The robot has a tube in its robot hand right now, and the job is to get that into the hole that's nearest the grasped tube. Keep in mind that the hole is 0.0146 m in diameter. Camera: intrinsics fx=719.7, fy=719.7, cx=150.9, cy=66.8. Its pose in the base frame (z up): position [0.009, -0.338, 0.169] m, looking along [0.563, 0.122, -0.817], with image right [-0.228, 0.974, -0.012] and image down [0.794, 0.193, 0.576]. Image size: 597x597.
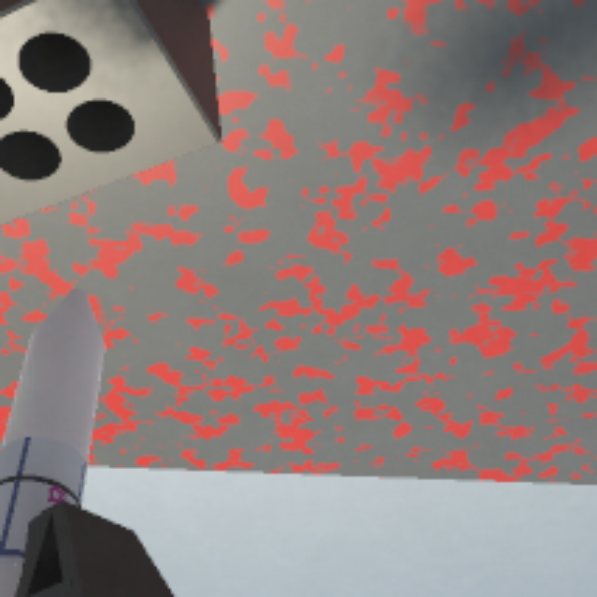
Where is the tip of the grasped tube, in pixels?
(78, 294)
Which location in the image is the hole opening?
(100, 126)
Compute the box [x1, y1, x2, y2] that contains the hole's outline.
[66, 99, 134, 152]
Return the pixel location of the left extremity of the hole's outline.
(66, 123)
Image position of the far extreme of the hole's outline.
(97, 152)
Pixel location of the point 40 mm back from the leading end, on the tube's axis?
(22, 560)
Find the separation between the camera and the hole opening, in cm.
15.3 cm
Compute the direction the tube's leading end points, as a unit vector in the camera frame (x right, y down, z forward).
[0.07, -0.48, 0.88]
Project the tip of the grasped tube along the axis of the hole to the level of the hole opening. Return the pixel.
(97, 124)
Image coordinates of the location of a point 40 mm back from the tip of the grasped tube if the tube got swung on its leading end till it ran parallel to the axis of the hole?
(45, 580)
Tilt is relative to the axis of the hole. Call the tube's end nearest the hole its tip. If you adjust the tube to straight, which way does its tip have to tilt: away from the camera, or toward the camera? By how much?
Toward the camera, 6 degrees
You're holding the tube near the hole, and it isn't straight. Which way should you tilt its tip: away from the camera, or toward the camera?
toward
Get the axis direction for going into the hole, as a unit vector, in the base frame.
[0.00, 0.00, -1.00]
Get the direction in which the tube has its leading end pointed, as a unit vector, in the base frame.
[0.10, 0.08, -0.99]
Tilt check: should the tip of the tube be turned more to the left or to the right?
left
